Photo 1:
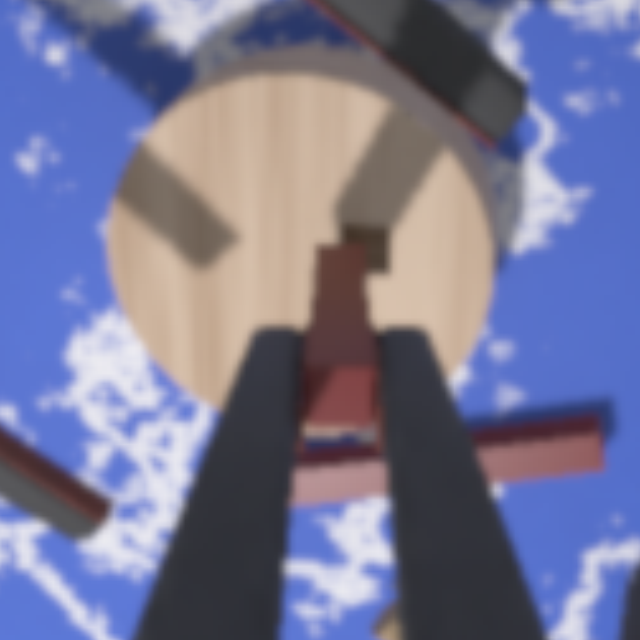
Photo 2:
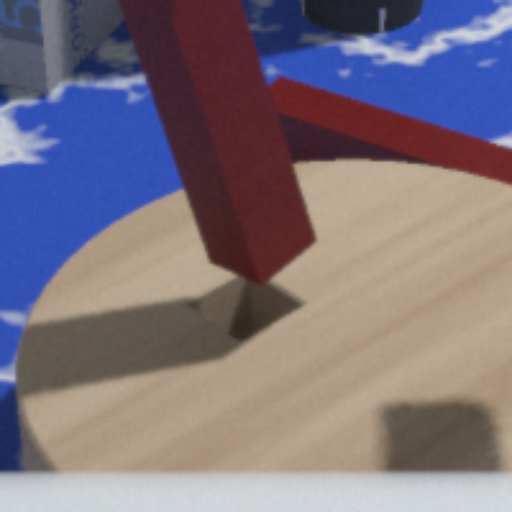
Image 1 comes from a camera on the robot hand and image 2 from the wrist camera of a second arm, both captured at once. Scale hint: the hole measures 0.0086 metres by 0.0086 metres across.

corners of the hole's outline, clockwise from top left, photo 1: (339, 224), (391, 228), (389, 275), (338, 271)

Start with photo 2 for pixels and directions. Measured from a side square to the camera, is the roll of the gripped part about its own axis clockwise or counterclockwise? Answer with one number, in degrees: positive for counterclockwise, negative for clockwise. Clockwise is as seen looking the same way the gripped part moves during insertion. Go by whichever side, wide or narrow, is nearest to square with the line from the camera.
33
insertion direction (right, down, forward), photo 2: [0.05, 0.91, 0.40]
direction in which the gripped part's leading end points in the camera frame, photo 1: [0.00, -0.27, 0.96]
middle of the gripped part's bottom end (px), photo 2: (264, 254)

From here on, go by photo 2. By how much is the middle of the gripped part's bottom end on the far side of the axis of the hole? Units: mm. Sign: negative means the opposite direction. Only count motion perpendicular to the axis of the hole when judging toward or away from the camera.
-2.1

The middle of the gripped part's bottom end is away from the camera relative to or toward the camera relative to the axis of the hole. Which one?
toward
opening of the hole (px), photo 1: (364, 250)
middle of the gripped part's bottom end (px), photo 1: (340, 268)
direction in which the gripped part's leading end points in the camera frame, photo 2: [0.28, 0.88, 0.39]
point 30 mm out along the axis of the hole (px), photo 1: (336, 329)
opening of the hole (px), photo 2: (244, 302)
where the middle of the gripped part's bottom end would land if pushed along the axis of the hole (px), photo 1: (346, 251)
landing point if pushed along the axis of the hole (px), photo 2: (266, 313)
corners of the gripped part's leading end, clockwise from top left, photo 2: (210, 265), (265, 221), (318, 243), (262, 288)
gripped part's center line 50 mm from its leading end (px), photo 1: (340, 363)
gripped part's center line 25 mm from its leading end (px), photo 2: (194, 44)

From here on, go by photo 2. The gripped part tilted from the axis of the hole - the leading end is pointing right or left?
right

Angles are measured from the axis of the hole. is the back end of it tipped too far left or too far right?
left

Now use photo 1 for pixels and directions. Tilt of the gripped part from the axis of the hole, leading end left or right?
left

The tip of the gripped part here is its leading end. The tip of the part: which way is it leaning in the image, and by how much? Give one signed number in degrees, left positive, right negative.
5°
